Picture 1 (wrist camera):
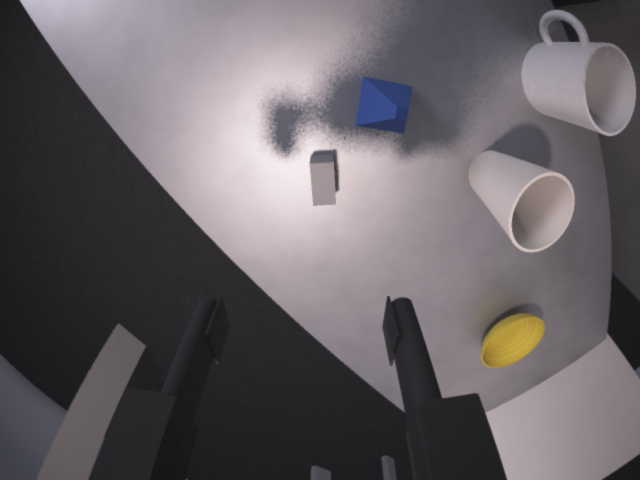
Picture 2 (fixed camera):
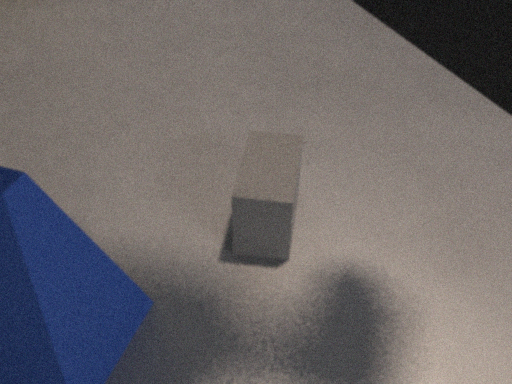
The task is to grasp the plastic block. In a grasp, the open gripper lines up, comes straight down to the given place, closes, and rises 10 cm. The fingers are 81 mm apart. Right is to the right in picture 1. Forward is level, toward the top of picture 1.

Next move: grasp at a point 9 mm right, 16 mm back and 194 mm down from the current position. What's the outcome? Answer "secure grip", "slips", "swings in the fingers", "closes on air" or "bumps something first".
secure grip
